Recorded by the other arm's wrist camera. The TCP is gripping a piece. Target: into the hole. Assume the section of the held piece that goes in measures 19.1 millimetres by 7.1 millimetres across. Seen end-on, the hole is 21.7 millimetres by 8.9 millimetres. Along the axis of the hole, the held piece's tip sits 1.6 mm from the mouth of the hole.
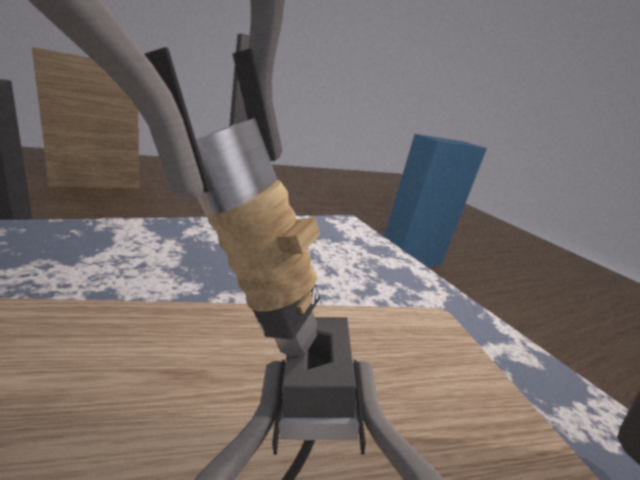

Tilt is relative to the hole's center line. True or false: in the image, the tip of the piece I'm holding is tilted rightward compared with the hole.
True
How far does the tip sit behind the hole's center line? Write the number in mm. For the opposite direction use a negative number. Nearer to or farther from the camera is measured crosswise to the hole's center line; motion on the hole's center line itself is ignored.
-0.1
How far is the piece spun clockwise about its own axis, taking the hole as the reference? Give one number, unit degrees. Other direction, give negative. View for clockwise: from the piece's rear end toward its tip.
25.9
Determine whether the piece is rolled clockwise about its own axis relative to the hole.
Yes
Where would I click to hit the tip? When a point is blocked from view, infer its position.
(305, 343)
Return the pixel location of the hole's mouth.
(319, 347)
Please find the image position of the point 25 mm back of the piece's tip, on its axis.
(282, 288)
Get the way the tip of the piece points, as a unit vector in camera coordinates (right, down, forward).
[0.30, 0.87, 0.38]
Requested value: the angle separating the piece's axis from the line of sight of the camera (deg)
52.6
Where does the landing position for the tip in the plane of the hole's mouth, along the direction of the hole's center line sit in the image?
(305, 347)
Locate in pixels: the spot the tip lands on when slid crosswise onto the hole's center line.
(319, 343)
